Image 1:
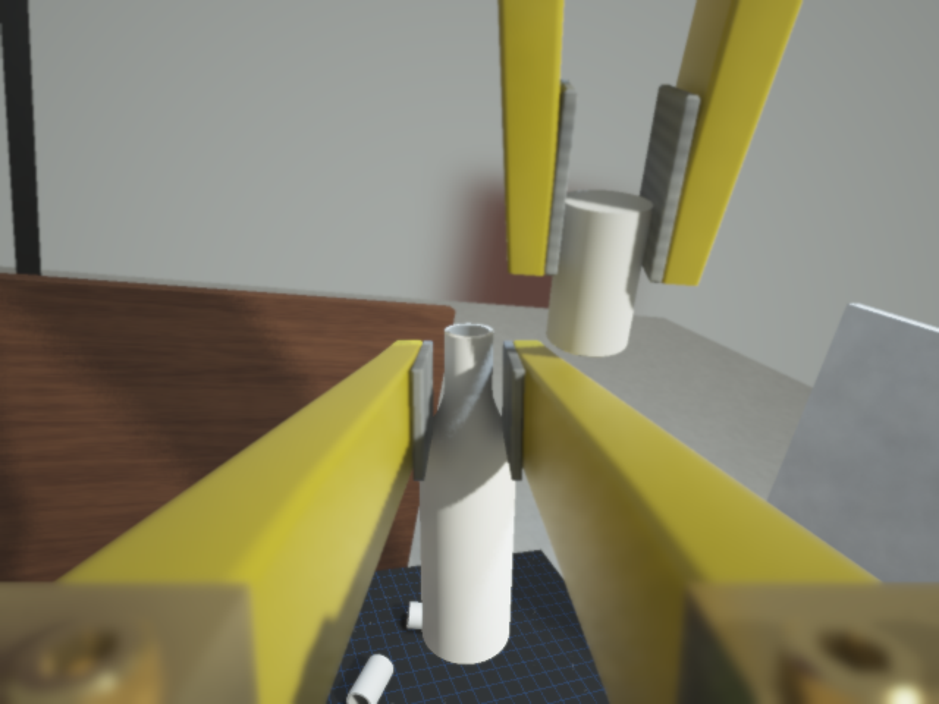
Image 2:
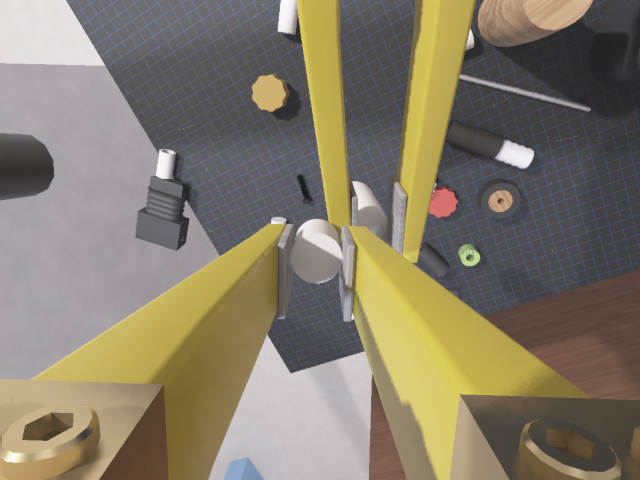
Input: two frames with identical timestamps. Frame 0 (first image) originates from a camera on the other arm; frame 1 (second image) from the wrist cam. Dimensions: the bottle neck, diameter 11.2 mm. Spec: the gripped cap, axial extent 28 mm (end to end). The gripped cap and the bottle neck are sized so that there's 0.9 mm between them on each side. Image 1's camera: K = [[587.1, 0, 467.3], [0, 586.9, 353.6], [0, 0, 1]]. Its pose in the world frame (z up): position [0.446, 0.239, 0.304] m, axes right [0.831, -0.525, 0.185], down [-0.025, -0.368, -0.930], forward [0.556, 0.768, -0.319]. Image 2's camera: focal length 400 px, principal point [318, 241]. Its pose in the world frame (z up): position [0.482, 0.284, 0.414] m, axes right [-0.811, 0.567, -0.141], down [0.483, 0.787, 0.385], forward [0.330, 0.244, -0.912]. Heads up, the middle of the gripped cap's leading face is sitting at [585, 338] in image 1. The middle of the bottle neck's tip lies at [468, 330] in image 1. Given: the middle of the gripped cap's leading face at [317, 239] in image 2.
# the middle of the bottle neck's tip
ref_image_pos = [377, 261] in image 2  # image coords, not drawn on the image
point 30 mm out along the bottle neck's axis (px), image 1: [470, 192]
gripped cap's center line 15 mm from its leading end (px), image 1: [596, 269]
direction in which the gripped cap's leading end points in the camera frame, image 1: [-0.04, 0.87, 0.49]
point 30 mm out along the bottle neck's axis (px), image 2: [393, 300]
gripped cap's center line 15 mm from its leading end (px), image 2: [316, 248]
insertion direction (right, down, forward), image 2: [-0.03, -0.38, 0.92]
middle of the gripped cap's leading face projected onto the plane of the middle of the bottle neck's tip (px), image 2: [316, 237]
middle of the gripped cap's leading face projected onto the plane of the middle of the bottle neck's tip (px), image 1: [585, 347]
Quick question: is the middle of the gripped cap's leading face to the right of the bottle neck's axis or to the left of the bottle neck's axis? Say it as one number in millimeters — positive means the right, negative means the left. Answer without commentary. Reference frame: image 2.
-21.1
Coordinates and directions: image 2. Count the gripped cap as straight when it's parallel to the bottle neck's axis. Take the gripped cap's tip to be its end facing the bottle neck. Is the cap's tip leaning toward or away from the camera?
It's leaning away from the camera.
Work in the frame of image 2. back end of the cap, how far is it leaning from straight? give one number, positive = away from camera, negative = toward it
-10°
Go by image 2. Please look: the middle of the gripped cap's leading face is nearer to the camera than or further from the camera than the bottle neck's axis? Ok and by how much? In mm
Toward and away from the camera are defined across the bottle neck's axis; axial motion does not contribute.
16.4 mm nearer
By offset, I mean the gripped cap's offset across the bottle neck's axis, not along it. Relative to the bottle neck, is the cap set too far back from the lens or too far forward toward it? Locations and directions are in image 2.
Too far forward toward the lens, 16.4 mm.
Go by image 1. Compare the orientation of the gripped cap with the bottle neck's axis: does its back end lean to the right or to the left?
right
